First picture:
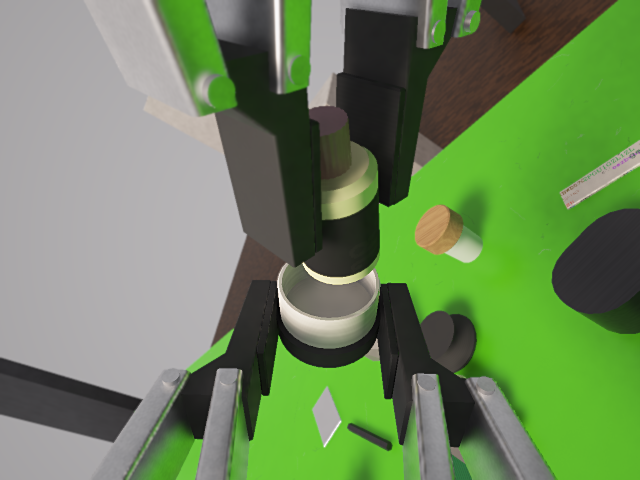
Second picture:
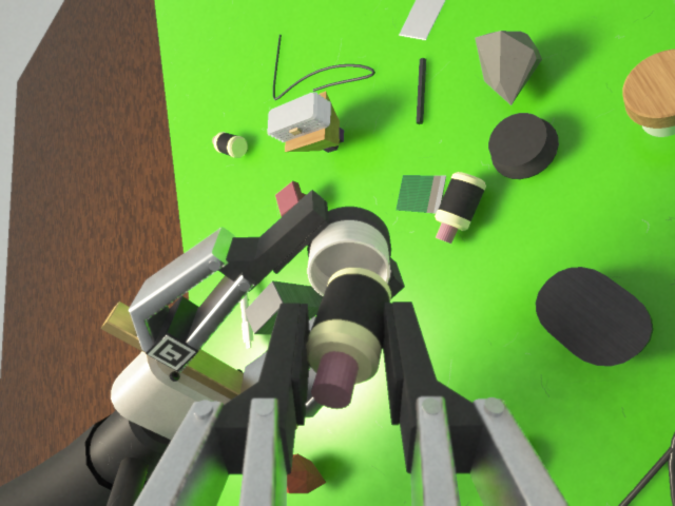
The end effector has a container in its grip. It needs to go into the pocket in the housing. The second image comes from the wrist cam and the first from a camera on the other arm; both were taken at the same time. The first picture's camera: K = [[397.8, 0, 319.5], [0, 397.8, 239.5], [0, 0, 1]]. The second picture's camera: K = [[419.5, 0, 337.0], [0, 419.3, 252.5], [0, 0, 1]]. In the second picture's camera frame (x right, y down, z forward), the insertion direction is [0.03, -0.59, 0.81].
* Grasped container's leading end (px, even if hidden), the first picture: (340, 255)
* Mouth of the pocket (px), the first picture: (328, 279)
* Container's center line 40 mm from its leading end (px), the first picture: (325, 151)
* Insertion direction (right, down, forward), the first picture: [0.00, 0.75, 0.66]
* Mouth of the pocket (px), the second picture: (348, 273)
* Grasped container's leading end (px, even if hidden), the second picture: (359, 289)
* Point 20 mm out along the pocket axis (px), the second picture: (348, 308)
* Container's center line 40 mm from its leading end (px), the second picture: (337, 373)
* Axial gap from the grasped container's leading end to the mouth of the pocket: 9 mm
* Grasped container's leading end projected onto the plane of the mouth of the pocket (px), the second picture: (359, 275)
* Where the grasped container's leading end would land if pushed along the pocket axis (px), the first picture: (340, 274)
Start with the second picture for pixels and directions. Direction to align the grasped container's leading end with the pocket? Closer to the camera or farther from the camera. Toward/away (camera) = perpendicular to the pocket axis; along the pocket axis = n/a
Closer
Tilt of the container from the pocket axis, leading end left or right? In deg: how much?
Right, 10.7°
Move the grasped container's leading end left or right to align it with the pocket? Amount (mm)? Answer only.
Left, 4 mm
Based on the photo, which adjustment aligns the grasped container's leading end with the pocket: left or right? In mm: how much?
Left, 4 mm
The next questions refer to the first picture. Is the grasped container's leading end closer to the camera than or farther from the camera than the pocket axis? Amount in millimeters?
Farther, 2 mm
